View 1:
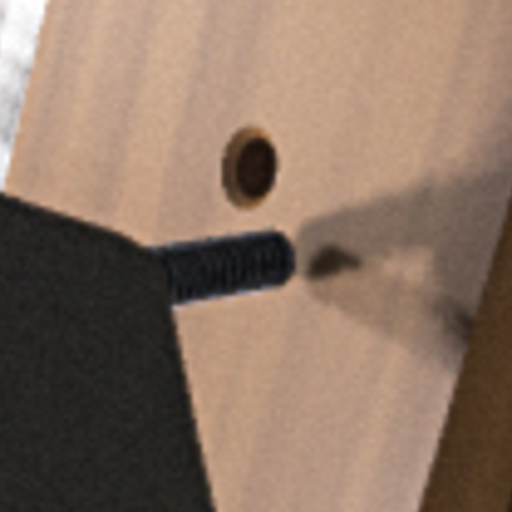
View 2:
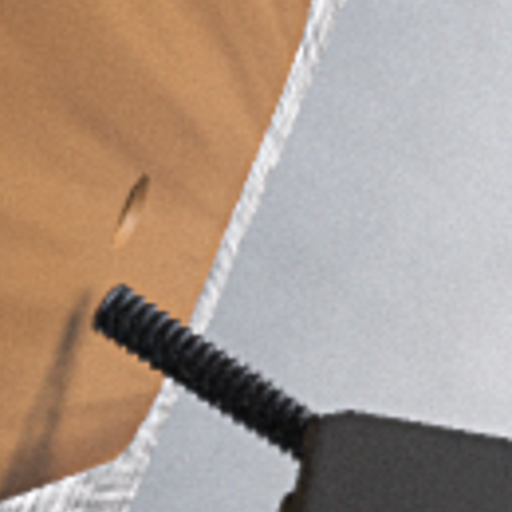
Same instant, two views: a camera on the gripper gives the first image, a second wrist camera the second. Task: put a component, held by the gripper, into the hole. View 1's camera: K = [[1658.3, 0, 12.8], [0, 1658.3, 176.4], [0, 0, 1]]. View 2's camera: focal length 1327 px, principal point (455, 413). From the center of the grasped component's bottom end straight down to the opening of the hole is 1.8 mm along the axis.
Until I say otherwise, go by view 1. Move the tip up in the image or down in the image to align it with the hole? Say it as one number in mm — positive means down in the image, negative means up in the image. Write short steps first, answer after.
Tip at (274, 258), hole at (248, 167)
Gap along the axis ≈ 1.8 mm
Pushed straight in, it lands at (295, 259)
Its miss has a component of 87.7 px down in the image
Scale that way ≈ 14.96 px/mm
Offset = 87.7 / 14.96 = 5.9 mm
=> -5.9
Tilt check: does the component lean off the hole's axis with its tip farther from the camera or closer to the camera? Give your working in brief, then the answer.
Tip at (274, 258)
10 mm back along its center line: (168, 275)
If it were straight, that would be at (152, 250)
The difference has a component of 15.7 px closer to the camera
At about 10.09 px/mm, that's 15.7 / 10.09 = 1.6 mm
Its tail end leans asin(1.6 / 10) = 9° that way, so its tip points farther from the camera
=> farther
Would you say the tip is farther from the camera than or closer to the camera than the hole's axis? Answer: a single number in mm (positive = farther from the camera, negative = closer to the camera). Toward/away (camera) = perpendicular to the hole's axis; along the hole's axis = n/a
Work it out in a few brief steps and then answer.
View 1: tip at (274, 258), hole at (248, 167)
View 2: tip at (107, 306), hole at (131, 211)
Let g be the gap along the axis, d the offset away from view 1's camera, and s the offset downward in view 1
s ≈ 5.9 mm
In view 1 it looks -2.3 mm out along the axis: 0.76 g + 0.65 d - 0.02 s = -2.3
In view 2 it looks 6.6 mm across the axis (down is positive): -0.97 d + 0.23 s = 6.6
Solving: g = 1.8 mm, d = -5.4 mm
=> -5.4
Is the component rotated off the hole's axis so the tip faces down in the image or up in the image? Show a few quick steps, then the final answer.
Tip at (274, 258)
10 mm back along its center line: (168, 275)
If it were straight, that would be at (152, 250)
The difference has a component of 22.5 px down in the image
At about 16.33 px/mm, that's 22.5 / 16.33 = 1.4 mm
Its tail end leans asin(1.4 / 10) = 8° that way, so its tip points up in the image
=> up
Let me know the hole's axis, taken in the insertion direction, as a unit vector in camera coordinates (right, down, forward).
[0.84, 0.07, 0.54]
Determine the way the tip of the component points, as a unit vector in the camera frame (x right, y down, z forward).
[0.75, -0.07, 0.66]
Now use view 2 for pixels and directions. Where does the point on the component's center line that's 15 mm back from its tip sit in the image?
(289, 426)
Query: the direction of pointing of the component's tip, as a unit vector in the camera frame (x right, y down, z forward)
[-0.84, -0.55, 0.03]
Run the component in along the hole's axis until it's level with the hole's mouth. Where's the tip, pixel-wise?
(82, 295)
